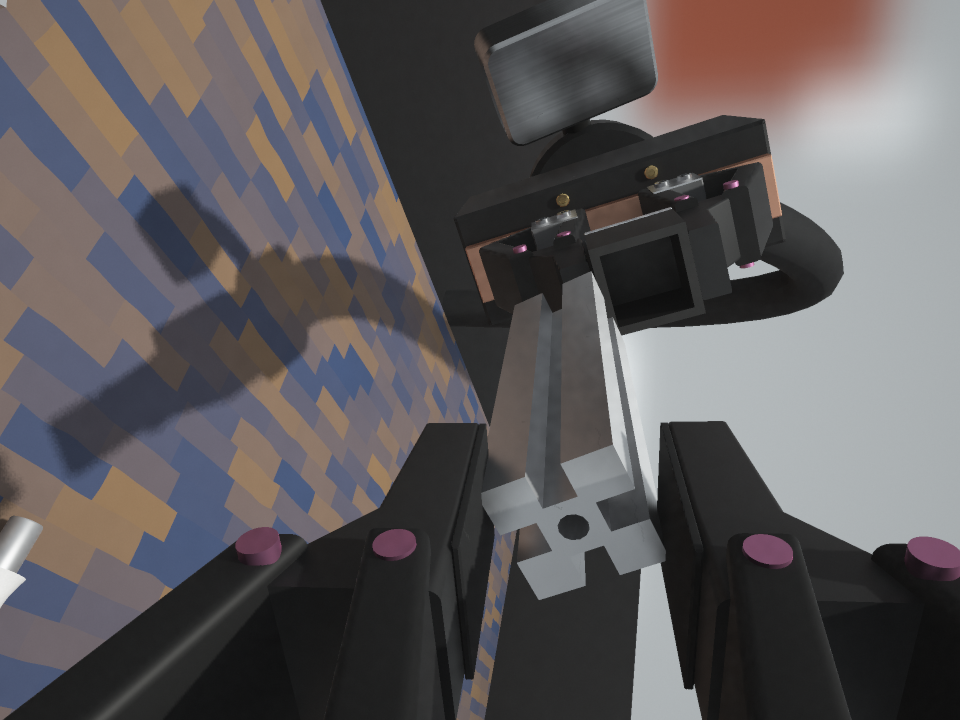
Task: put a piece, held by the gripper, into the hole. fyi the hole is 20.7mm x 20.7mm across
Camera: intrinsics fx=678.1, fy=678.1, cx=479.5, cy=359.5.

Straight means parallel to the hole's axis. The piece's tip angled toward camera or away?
toward
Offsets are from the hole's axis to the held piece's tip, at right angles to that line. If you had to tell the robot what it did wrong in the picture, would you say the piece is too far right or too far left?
I'd say it's too far left.
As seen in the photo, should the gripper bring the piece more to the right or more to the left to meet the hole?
It should bring it more to the right.
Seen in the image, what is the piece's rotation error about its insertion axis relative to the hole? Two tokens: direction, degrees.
anticlockwise 9
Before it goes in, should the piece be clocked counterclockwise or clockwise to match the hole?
clockwise
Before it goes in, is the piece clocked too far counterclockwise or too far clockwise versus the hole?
counterclockwise
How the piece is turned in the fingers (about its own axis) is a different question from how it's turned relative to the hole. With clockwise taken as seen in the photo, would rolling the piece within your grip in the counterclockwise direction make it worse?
Yes
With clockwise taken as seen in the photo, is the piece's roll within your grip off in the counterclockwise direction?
Yes
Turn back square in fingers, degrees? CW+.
+23°
